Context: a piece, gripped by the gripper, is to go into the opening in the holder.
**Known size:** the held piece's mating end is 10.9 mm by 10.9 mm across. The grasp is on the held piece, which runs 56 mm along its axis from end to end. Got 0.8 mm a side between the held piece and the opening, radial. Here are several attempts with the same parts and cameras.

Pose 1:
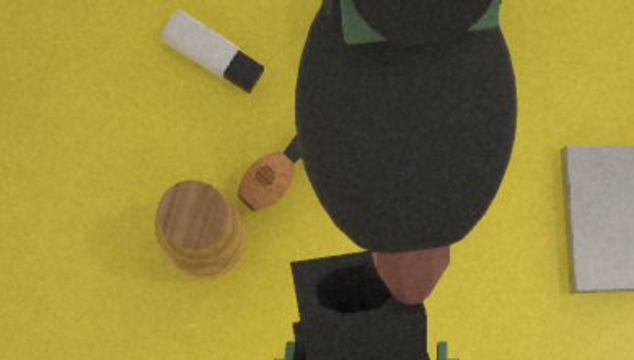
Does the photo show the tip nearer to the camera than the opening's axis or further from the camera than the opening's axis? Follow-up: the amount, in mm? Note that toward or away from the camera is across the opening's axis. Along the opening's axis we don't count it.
nearer, 3.7 mm
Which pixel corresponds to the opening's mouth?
(354, 285)

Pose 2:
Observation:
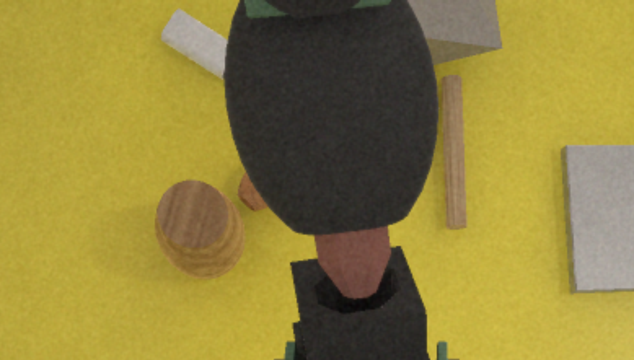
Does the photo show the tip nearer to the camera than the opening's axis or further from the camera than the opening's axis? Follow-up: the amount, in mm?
nearer, 2.7 mm
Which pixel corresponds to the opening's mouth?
(354, 285)

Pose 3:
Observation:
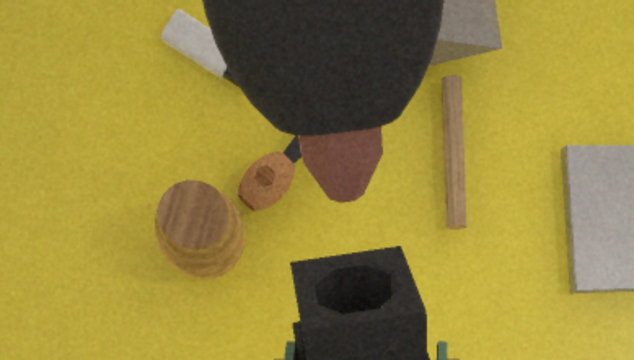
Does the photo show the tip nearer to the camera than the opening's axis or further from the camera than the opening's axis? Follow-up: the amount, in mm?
0.0 mm
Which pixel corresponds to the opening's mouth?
(354, 285)

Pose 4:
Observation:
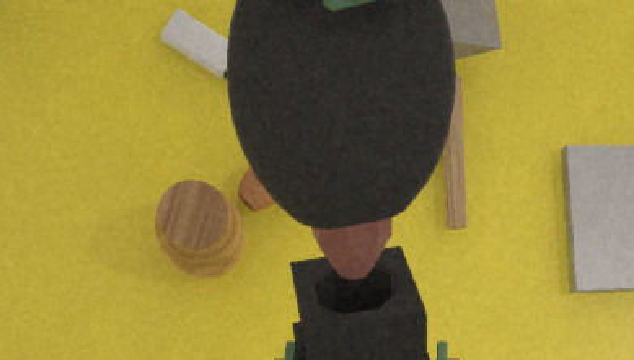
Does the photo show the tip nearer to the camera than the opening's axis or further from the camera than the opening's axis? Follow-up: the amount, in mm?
nearer, 2.1 mm
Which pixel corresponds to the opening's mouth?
(354, 285)

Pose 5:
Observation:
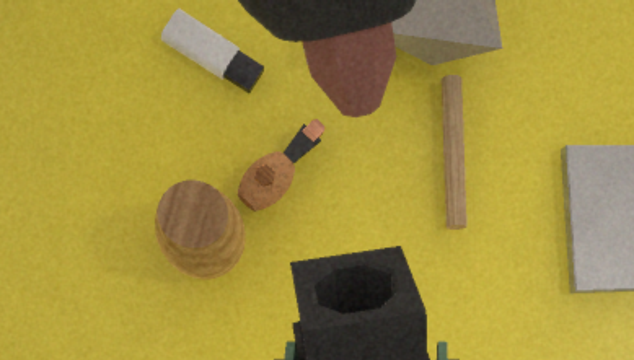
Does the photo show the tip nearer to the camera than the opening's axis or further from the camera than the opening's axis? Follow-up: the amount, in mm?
nearer, 0.5 mm
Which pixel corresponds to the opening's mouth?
(354, 285)

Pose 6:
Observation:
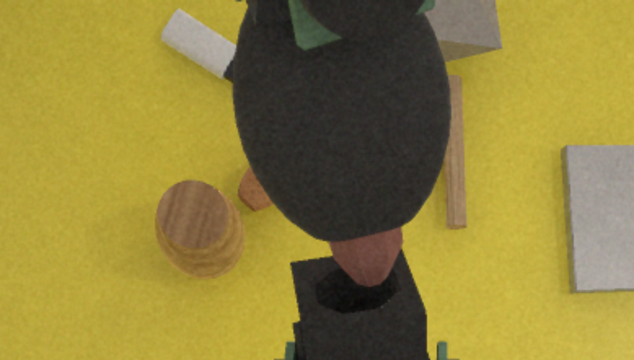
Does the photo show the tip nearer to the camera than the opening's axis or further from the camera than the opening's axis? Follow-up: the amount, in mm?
further, 1.7 mm
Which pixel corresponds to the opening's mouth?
(354, 285)

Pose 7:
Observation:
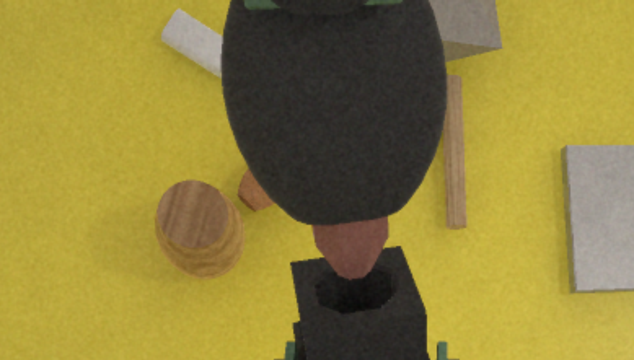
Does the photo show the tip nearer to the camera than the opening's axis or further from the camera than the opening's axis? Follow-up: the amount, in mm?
nearer, 0.8 mm
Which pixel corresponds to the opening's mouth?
(354, 285)

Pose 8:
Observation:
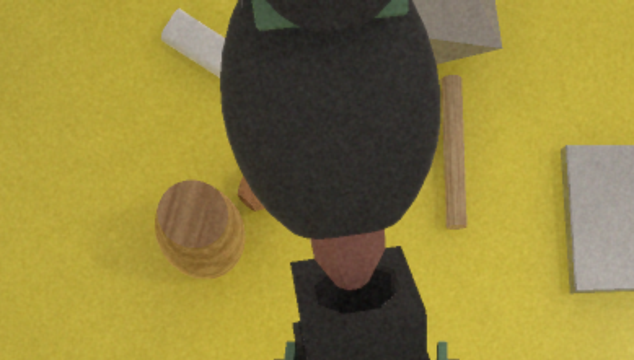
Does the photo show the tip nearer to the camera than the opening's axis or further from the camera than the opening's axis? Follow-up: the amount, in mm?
further, 0.1 mm
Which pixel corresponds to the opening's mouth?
(354, 285)
